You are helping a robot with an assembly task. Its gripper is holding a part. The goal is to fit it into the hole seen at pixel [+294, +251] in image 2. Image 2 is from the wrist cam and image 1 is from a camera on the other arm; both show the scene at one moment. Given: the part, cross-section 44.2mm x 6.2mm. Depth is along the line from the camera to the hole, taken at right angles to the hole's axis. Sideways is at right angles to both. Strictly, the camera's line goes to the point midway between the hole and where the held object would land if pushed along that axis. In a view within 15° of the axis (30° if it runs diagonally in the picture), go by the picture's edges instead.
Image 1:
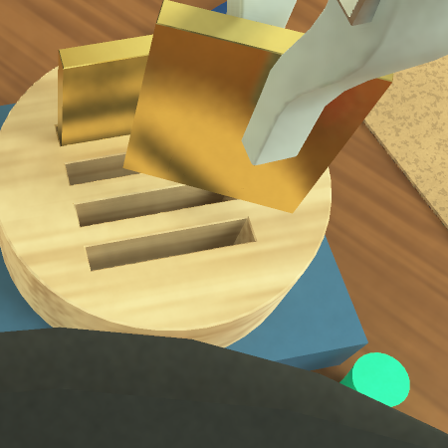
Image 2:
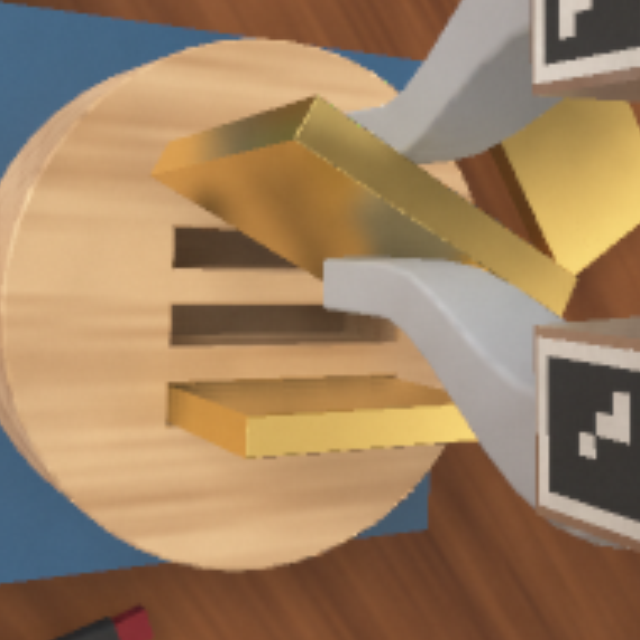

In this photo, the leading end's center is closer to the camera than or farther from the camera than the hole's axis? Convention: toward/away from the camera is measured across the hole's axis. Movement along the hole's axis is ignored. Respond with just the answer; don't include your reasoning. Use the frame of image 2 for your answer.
Closer
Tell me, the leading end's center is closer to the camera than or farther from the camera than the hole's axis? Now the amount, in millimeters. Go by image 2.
10.8 mm closer
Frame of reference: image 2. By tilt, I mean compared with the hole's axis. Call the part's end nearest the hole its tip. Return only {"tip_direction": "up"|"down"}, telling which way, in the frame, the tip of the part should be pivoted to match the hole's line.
{"tip_direction": "up"}
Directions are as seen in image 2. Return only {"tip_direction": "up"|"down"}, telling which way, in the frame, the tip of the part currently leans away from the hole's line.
{"tip_direction": "down"}
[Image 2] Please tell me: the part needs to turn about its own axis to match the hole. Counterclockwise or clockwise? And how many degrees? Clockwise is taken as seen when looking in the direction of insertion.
28 deg counterclockwise
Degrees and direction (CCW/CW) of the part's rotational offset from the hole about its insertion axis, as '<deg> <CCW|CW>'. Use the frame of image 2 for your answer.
28 CW
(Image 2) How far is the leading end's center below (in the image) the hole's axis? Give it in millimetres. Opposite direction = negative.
-3.7
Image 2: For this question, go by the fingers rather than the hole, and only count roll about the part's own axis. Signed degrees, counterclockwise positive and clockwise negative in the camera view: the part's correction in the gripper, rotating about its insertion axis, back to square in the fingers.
31°
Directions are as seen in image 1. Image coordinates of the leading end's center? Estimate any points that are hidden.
[209, 180]
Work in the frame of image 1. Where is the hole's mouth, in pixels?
[157, 200]
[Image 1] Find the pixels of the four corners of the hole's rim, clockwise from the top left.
[74, 203], [232, 176], [240, 197], [80, 226]
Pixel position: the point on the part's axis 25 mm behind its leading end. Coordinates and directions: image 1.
[235, 124]
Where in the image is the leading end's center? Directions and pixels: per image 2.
[271, 228]
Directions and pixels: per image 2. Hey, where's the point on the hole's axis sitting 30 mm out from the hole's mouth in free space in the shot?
[379, 256]
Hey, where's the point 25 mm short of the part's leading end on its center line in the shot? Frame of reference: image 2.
[342, 222]
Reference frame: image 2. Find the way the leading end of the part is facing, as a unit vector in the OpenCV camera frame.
[-0.50, 0.05, 0.87]
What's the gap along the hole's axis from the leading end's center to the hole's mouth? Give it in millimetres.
12.8 mm
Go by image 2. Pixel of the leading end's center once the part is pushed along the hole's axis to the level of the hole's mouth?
[239, 228]
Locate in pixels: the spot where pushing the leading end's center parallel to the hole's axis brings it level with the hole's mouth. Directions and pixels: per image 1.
[199, 205]
